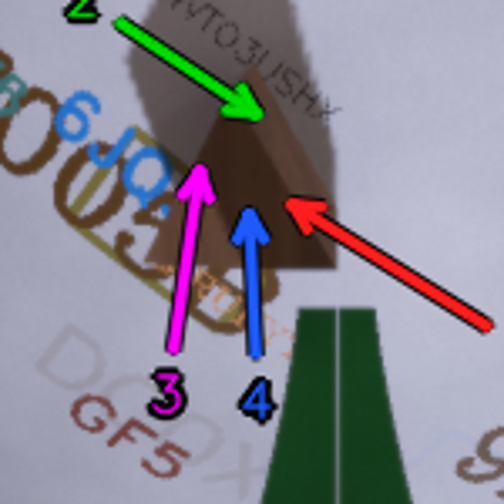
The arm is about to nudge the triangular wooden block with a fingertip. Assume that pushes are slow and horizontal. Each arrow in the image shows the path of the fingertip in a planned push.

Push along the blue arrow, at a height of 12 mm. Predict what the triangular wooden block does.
It slides along with almost no turn.
